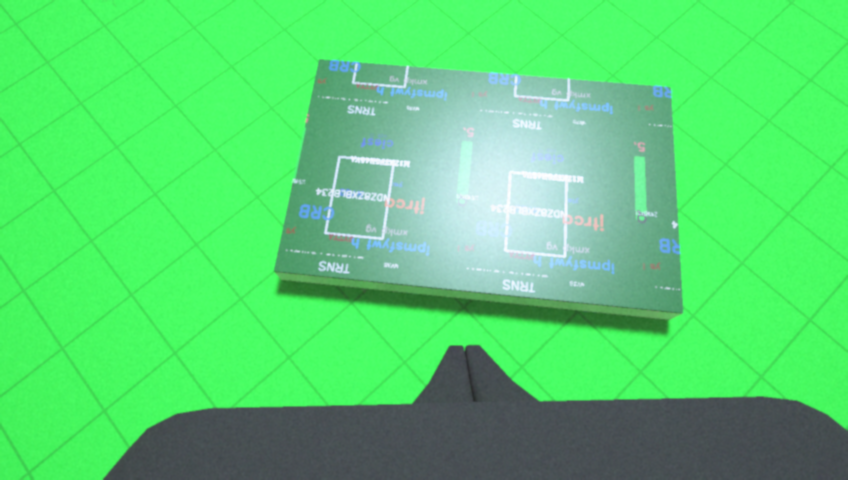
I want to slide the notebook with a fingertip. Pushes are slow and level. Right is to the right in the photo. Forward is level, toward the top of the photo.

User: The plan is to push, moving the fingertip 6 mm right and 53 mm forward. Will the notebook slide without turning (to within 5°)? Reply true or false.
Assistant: true
